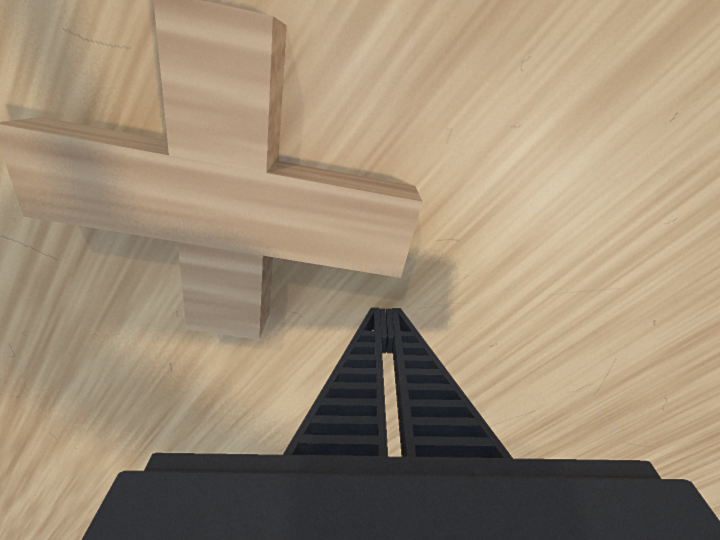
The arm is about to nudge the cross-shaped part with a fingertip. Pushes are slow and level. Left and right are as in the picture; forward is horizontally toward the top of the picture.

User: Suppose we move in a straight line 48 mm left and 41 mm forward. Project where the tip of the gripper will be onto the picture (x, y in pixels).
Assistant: (250, 221)

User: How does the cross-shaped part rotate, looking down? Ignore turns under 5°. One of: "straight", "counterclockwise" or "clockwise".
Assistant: straight
